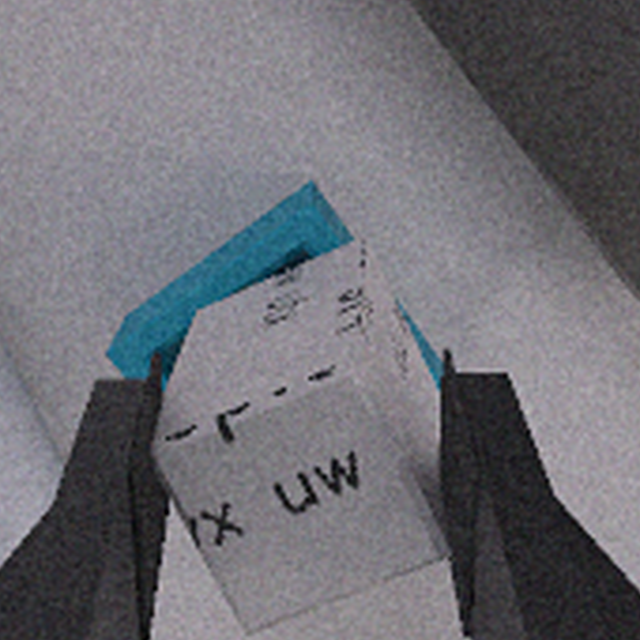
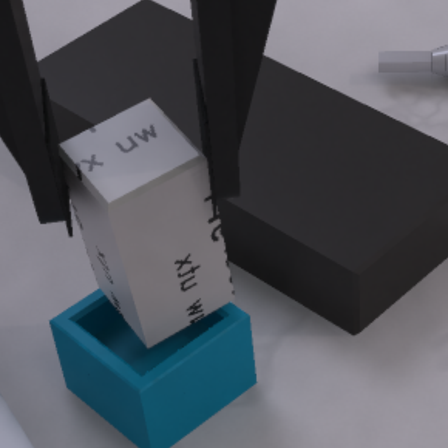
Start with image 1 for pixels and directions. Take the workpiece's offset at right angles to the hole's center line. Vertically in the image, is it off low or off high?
High

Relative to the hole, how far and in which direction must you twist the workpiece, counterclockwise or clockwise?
Twist it 11° counterclockwise.

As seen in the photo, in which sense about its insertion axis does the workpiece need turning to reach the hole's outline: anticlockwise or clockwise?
anticlockwise

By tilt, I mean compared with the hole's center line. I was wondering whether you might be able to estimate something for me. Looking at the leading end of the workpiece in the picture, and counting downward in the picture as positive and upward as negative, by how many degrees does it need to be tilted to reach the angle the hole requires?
+6°

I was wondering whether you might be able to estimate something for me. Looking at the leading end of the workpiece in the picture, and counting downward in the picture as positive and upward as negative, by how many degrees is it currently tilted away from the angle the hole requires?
-6°

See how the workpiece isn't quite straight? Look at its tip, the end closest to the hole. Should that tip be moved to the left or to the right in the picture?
Left

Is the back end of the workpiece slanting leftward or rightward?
It slants leftward.

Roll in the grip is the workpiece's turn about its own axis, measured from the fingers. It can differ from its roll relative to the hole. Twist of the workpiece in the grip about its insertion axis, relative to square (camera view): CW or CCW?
CCW

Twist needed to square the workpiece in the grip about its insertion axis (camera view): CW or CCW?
CW

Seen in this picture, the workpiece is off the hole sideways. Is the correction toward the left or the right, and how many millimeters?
Toward the left, 3.7 mm
